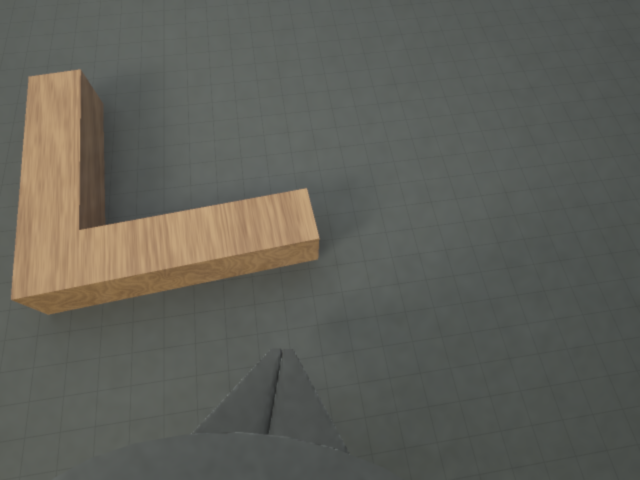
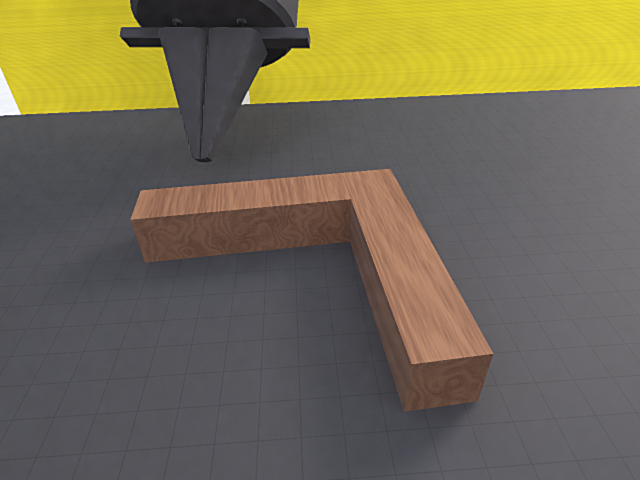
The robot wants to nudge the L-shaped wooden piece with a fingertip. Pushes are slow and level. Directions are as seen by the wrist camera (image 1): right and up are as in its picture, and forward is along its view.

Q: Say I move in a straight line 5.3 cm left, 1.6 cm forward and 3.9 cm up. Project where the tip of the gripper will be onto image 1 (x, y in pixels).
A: (148, 242)

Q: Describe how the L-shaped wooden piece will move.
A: It slides along with almost no turn.
